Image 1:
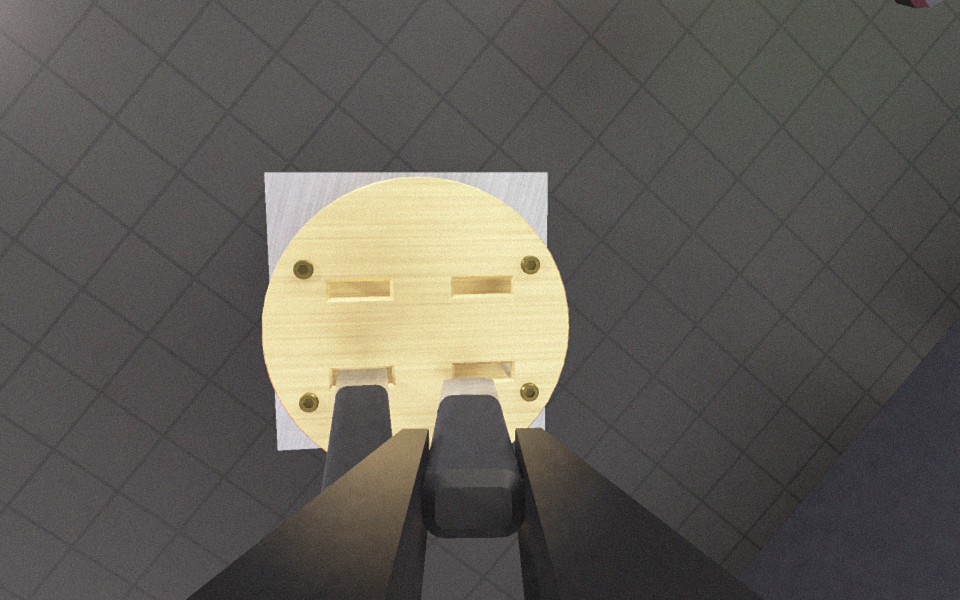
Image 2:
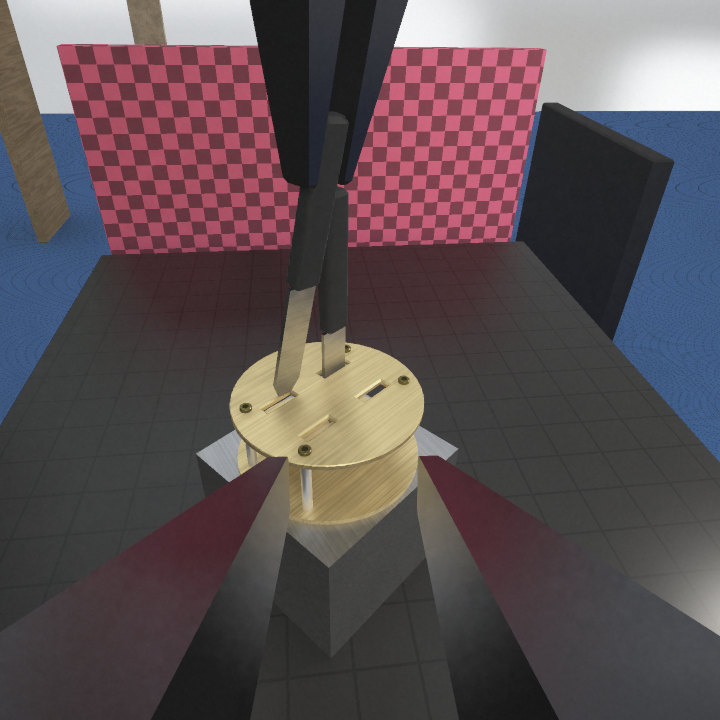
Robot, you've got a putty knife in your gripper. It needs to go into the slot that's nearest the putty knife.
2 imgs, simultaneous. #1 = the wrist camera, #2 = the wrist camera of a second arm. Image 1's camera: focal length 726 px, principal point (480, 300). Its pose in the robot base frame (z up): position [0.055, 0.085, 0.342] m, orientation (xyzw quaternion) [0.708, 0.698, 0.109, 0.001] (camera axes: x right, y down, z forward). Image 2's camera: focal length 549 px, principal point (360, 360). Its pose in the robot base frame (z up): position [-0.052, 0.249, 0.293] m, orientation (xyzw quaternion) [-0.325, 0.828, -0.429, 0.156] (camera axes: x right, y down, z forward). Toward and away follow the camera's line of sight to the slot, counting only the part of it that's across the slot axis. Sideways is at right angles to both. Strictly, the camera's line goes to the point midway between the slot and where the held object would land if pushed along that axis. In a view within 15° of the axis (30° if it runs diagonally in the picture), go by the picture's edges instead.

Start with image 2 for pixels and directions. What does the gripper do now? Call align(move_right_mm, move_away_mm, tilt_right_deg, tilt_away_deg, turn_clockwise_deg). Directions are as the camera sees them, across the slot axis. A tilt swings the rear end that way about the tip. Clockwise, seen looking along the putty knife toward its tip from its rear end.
align(-2.8, -4.5, -11, 1, -1)
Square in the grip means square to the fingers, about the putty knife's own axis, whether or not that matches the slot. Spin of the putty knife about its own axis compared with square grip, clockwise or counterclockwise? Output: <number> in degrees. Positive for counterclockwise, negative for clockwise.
0
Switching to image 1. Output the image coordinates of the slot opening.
(483, 372)
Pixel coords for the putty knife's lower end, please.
(468, 379)
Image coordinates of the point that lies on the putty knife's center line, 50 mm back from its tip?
(469, 405)
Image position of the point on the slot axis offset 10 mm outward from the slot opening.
(488, 380)
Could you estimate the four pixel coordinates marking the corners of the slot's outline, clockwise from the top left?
(454, 365), (512, 363), (512, 379), (454, 381)
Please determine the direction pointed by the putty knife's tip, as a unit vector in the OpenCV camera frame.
[-0.02, -0.03, 1.00]
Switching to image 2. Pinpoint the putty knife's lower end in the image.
(284, 393)
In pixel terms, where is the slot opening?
(279, 401)
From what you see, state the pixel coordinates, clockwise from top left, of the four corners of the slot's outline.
(260, 407), (289, 390), (296, 394), (267, 412)
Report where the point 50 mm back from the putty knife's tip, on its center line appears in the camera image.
(298, 307)
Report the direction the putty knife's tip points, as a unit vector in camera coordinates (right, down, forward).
[-0.20, 0.80, 0.56]
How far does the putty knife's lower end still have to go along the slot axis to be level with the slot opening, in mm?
0.7 mm
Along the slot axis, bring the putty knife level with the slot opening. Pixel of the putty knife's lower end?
(284, 394)
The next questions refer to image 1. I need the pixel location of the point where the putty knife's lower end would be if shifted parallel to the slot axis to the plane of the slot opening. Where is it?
(468, 378)
